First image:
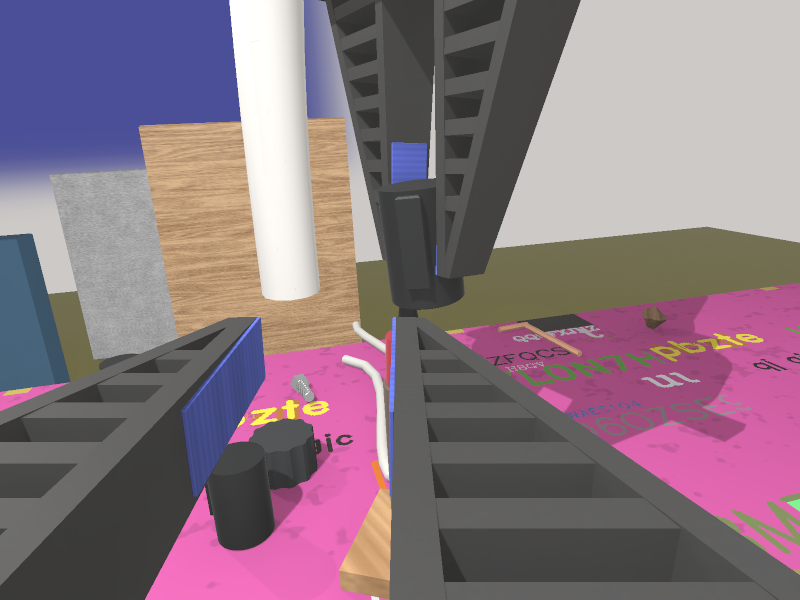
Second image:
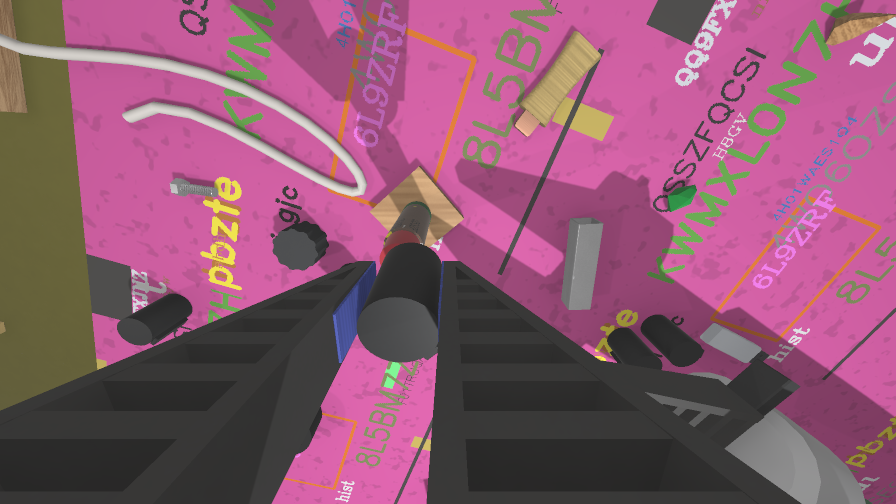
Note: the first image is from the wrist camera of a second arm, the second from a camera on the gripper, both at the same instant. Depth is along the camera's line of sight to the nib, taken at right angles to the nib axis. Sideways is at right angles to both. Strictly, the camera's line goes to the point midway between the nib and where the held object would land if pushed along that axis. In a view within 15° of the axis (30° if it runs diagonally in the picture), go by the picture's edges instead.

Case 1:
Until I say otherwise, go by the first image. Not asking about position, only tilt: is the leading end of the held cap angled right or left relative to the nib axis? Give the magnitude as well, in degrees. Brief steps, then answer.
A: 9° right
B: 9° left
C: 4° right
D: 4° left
Leading end at (428, 296)
30 mm back along its center line: (416, 189)
If it were straight, that would be at (424, 188)
The difference has a component of 8.0 px left
At about 3.8 px/mm, that's 8.0 / 3.8 = 2.1 mm
Its tail end leans asin(2.1 / 30) = 4° that way, so its leading end points right
Final answer: C
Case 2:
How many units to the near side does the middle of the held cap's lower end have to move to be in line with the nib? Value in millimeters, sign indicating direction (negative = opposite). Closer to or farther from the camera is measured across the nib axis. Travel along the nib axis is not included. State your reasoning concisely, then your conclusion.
The first image: leading end at (428, 296), nib at (407, 302)
The second image: leading end at (412, 269), nib at (392, 271)
Let g be the gap along the axis, d the offset away from the first image's camera, and s the offset to the right in the first image
s ≈ 6.0 mm
In the first image it looks 1.5 mm out along the axis: 0.96 g + 0.3 d - 0.01 s = 1.5
In the second image it looks 5.9 mm across the axis (right is positive): -0.99 d + 0.17 s = 5.9
Solving: g = 3.2 mm, d = -4.9 mm
Final answer: -4.9
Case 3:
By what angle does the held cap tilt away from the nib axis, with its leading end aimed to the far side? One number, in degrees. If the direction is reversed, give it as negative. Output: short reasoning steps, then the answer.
If it were straight, the held cap would be seen about 73° from end-on
It's seen about 70° from end-on
Its tail end leans 73 - 70 = 3° to the near side, so its leading end points to the far side
Final answer: 3
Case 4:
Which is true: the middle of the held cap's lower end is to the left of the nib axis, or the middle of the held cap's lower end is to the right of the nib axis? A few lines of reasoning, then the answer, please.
Leading end at (428, 296), nib at (407, 302)
Gap along the axis ≈ 3.1 mm
Pushed straight on, it lands at (428, 307)
Its miss has a component of 20.9 px right
Scale that way ≈ 3.47 px/mm
Offset = 20.9 / 3.47 = 6.0 mm
Final answer: right
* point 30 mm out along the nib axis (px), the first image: (402, 199)
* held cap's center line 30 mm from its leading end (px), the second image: (399, 328)
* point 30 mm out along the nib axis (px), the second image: (371, 320)
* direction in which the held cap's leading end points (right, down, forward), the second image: [-0.01, -0.44, 0.90]
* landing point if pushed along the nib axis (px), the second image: (413, 265)
